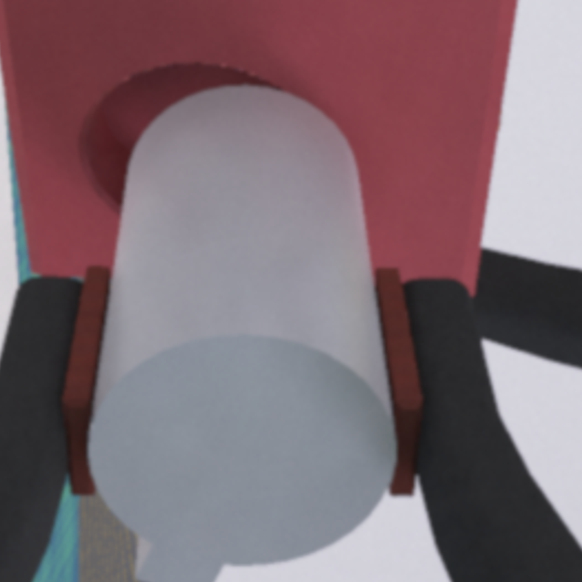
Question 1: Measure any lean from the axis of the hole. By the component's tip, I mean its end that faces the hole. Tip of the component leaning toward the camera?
No
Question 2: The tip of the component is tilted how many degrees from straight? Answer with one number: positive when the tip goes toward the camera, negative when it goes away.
-12°
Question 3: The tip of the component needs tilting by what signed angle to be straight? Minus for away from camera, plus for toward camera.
+12°
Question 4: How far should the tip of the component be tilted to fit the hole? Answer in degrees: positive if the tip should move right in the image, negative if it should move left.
+3°
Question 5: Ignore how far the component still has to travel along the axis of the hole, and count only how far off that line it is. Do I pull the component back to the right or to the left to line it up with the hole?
left
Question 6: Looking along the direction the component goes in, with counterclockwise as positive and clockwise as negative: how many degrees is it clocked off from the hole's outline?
-22°
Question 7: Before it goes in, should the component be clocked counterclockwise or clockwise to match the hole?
counterclockwise
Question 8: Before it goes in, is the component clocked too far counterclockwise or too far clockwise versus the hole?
clockwise
